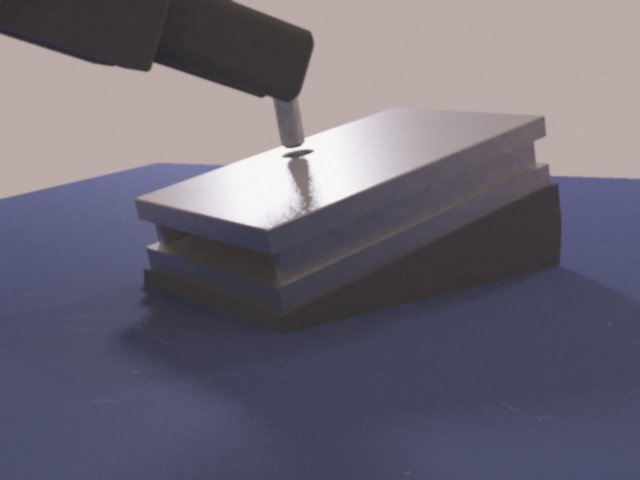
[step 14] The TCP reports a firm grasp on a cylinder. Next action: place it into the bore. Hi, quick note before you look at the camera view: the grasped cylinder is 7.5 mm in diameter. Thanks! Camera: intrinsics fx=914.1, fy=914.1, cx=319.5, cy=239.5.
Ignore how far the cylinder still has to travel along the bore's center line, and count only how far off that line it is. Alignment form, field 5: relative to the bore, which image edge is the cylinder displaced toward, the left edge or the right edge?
Left edge
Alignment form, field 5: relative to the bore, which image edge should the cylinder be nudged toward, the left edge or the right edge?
Right edge
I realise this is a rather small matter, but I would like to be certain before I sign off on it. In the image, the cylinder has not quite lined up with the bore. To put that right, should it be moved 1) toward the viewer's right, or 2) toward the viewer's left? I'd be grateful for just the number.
1
